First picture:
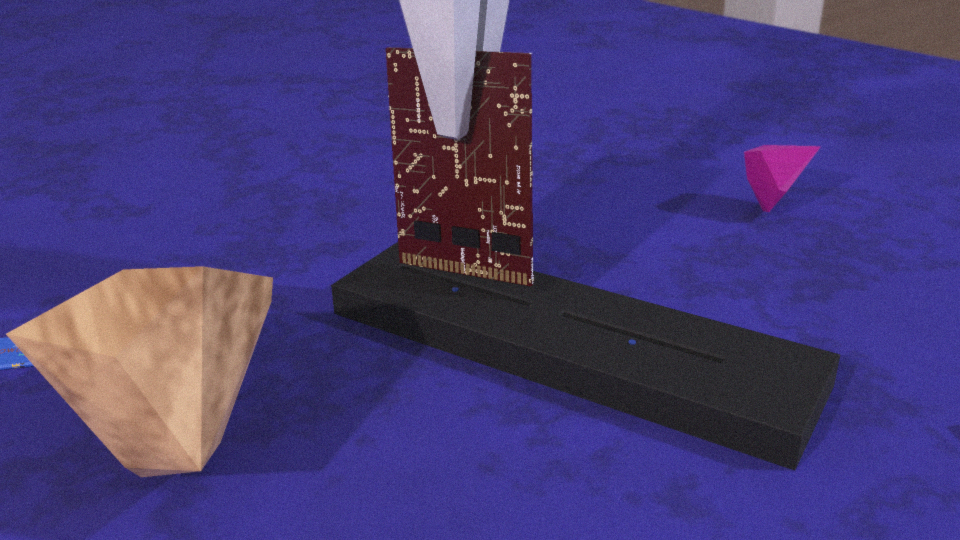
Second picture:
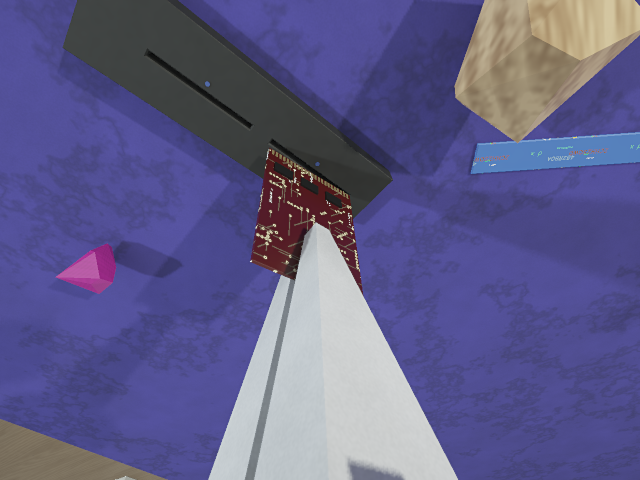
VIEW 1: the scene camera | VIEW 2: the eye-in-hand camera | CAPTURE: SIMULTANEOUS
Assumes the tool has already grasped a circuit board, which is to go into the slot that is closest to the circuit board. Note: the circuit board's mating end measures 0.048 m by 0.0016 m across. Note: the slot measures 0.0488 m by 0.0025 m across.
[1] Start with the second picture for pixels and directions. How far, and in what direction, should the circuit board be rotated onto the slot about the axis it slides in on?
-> 2.7 degrees clockwise
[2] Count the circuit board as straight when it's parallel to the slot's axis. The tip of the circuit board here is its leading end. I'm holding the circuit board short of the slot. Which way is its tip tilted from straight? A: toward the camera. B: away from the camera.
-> A
